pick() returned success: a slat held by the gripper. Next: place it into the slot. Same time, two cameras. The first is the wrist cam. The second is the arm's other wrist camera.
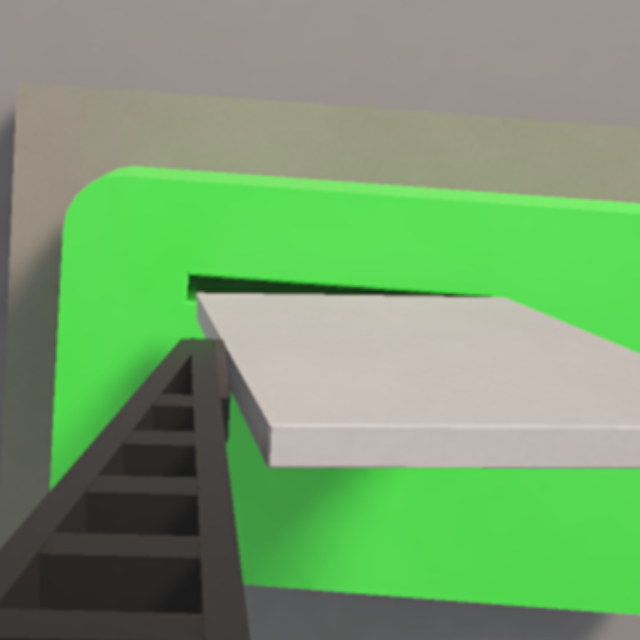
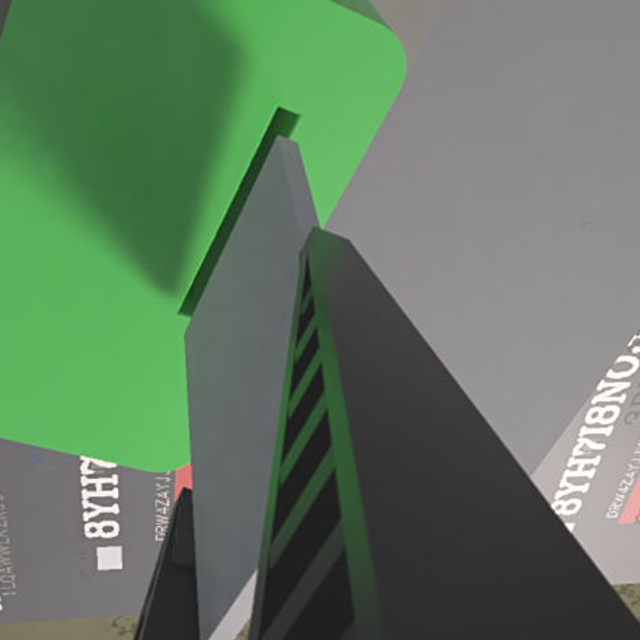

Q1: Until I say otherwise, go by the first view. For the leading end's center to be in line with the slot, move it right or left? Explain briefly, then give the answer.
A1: Leading end at (351, 308), slot at (337, 299)
Gap along the axis ≈ 6.9 mm
Pushed straight in, it lands at (344, 299)
Its miss has a component of 7.6 px right
Scale that way ≈ 6.58 px/mm
Offset = 7.6 / 6.58 = 1.2 mm
Final answer: left
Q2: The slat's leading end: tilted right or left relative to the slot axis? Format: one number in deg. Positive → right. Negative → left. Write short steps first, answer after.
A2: Leading end at (351, 308)
50 mm back along its center line: (476, 397)
If it were straight, that would be at (431, 402)
The difference has a component of 45.1 px right
At about 10.41 px/mm, that's 45.1 / 10.41 = 4.3 mm
Its rear end leans asin(4.3 / 50) = 5° that way, so its leading end points left
Final answer: -5
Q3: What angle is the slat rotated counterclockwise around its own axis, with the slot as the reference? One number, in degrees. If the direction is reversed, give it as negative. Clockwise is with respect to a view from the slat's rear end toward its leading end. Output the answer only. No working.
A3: 3
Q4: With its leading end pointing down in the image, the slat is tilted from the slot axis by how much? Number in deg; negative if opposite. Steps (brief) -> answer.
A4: Leading end at (351, 308)
50 mm back along its center line: (476, 397)
If it were straight, that would be at (431, 402)
The difference has a component of 4.3 px up in the image
At about 10.02 px/mm, that's 4.3 / 10.02 = 0.4 mm
Its rear end leans asin(0.4 / 50) = 0° that way
Final answer: 0
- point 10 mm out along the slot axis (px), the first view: (346, 311)
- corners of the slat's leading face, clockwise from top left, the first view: (196, 293), (504, 297), (502, 322), (195, 318)
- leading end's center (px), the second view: (236, 244)
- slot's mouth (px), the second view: (234, 220)
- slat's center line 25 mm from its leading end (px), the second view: (249, 338)
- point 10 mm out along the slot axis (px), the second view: (240, 248)
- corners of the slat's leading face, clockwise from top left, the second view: (277, 134), (297, 141), (201, 337), (183, 333)
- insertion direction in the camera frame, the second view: [-0.13, -0.59, 0.80]
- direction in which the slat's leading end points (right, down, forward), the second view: [-0.11, -0.65, 0.75]
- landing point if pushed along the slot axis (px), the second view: (232, 225)
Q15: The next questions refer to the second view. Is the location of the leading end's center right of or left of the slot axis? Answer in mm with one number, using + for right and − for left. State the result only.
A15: -0.6
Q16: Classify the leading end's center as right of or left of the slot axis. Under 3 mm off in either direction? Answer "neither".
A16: neither
